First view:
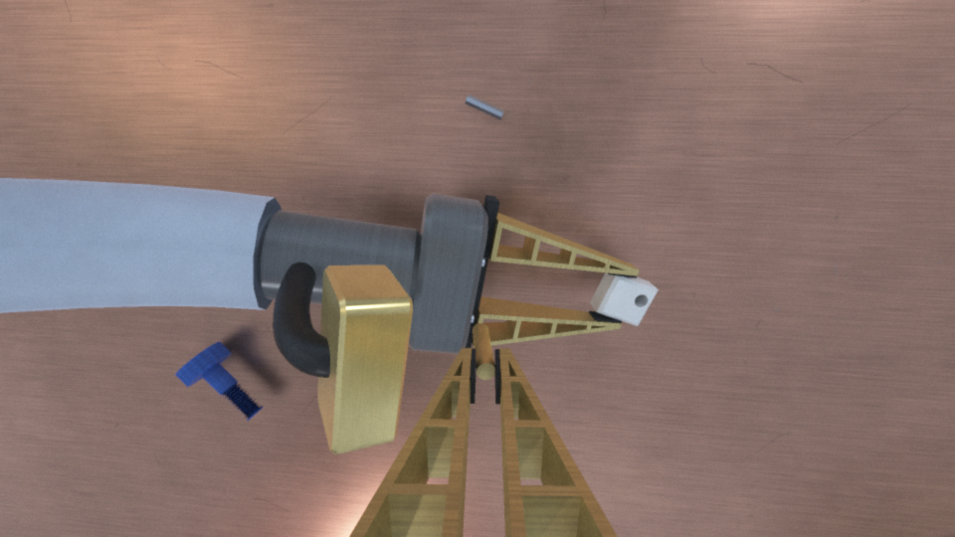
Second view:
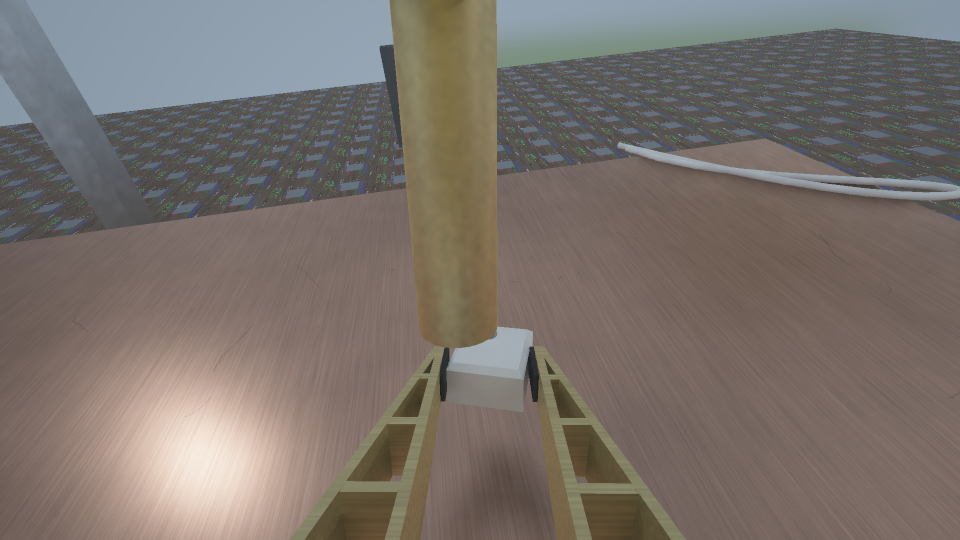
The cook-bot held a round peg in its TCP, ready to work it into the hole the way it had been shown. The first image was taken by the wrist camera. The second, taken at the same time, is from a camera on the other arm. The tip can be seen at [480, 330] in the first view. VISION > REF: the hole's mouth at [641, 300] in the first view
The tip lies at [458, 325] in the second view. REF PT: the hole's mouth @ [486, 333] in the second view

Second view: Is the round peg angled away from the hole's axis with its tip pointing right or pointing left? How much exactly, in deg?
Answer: 0°

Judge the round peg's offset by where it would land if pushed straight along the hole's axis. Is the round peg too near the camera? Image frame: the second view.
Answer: Yes

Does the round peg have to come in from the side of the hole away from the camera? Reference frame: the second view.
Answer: No
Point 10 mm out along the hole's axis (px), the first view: [648, 307]
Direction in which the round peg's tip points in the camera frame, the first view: [-0.07, -0.34, 0.94]
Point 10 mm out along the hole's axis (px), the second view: [486, 310]
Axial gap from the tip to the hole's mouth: 68.0 mm
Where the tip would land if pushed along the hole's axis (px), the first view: [472, 275]

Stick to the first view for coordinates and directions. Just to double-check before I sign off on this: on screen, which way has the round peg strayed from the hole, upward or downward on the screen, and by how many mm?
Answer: Upward, 19.9 mm

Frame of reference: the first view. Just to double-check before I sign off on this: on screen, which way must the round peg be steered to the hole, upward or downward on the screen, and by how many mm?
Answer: Downward, 19.9 mm

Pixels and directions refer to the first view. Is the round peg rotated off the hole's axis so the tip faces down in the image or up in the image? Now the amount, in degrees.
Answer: 0°
